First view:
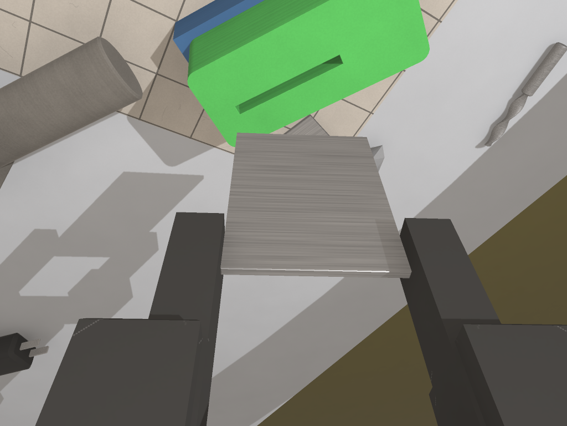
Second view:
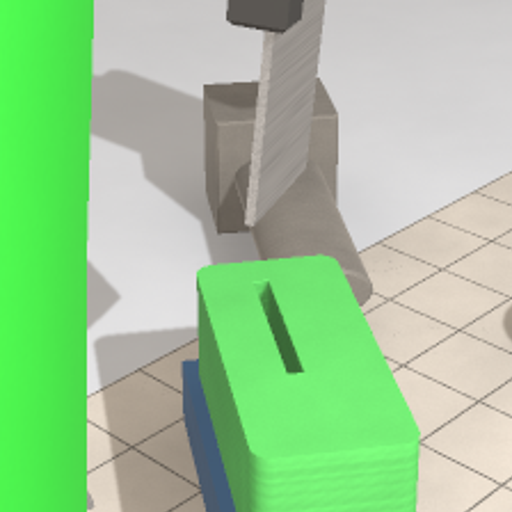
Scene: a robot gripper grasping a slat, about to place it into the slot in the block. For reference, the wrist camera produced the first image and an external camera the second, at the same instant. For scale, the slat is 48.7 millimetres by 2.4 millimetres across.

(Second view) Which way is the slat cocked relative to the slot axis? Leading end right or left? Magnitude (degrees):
left, 6°

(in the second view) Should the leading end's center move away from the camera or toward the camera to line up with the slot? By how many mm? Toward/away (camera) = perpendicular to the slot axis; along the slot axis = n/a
0.0 mm

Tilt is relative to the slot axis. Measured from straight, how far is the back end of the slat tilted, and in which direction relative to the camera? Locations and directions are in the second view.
5°, away from the camera

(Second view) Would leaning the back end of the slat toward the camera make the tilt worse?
No

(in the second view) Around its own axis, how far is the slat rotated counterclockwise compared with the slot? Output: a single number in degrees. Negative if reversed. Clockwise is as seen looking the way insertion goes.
-28

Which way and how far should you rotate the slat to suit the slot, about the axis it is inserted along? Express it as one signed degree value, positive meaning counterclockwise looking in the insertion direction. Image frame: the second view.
+28°
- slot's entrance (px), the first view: (287, 85)
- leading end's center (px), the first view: (302, 137)
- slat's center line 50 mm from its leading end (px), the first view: (311, 223)
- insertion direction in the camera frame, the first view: [-0.12, -0.68, 0.72]
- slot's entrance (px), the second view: (277, 324)
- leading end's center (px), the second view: (277, 195)
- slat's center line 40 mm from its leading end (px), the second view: (292, 52)
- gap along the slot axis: 40.3 mm
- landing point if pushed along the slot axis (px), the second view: (276, 324)
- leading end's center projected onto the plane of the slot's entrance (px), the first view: (288, 86)
